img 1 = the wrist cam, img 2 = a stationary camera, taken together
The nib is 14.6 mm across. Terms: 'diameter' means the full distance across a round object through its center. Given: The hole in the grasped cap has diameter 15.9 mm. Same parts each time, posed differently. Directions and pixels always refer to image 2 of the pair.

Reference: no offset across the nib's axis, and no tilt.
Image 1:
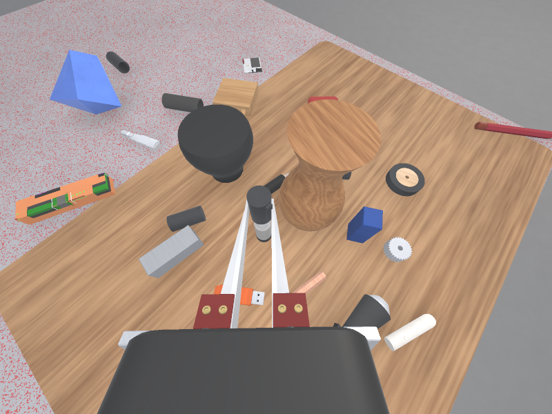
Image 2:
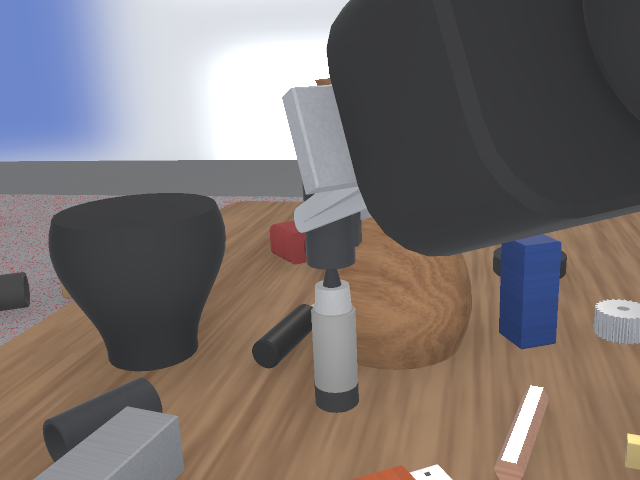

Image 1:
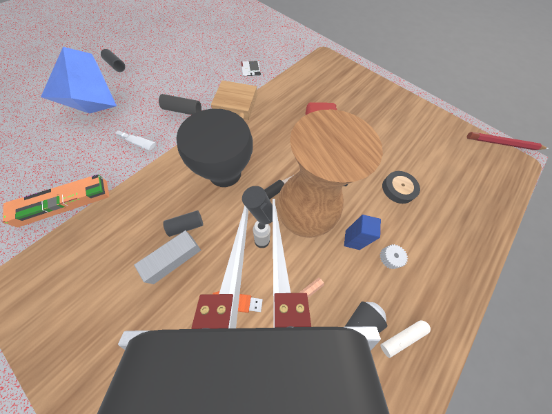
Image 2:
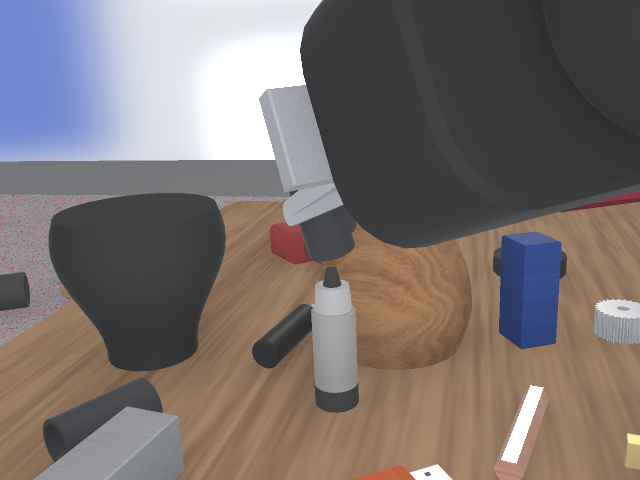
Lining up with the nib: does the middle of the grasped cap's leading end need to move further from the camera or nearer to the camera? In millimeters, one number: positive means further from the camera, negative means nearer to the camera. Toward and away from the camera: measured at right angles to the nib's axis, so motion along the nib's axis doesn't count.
-7.6
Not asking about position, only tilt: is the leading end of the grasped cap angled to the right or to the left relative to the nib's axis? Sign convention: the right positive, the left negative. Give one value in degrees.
13
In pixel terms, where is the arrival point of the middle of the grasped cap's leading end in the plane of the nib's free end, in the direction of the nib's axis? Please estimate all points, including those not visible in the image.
(332, 262)
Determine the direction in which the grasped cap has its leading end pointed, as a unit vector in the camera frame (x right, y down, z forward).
[0.27, 0.88, 0.39]

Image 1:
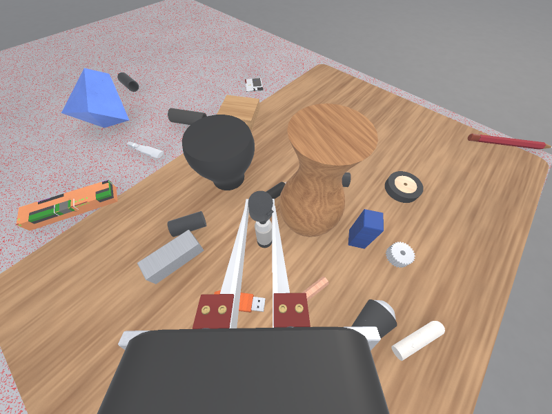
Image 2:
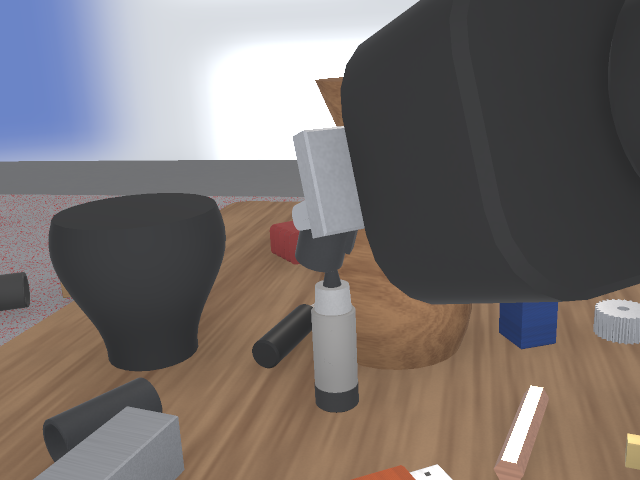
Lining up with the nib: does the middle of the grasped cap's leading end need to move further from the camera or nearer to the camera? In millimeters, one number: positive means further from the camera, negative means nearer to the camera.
-2.7
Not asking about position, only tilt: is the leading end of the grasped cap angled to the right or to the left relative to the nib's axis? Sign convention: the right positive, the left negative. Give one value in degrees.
-13
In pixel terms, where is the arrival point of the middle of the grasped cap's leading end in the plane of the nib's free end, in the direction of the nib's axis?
(319, 266)
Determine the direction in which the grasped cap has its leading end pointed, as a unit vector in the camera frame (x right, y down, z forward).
[-0.19, 0.85, 0.49]

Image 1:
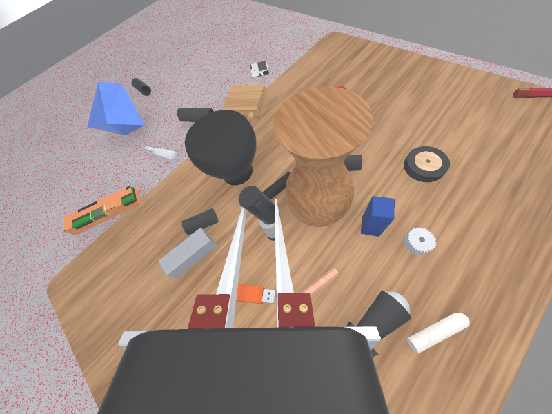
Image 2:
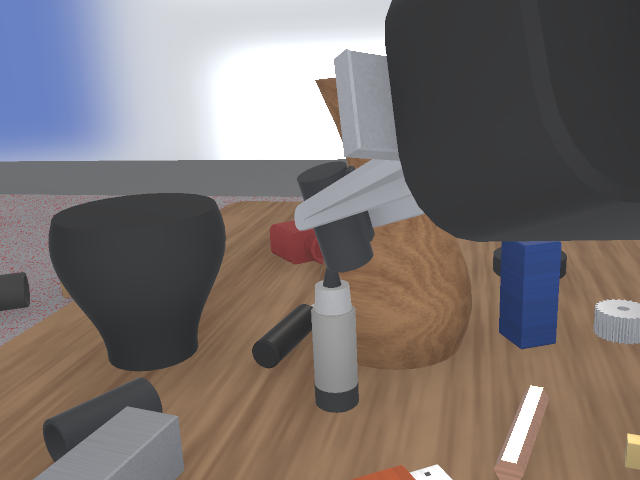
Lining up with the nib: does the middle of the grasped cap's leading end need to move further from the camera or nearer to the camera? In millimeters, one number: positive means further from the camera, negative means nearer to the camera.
-0.7
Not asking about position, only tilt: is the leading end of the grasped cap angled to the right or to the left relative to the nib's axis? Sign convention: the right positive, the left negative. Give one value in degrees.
15
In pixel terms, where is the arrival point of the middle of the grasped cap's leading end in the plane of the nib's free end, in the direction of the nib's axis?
(350, 267)
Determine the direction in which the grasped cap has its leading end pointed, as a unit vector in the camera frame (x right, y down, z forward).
[0.30, 0.88, 0.36]
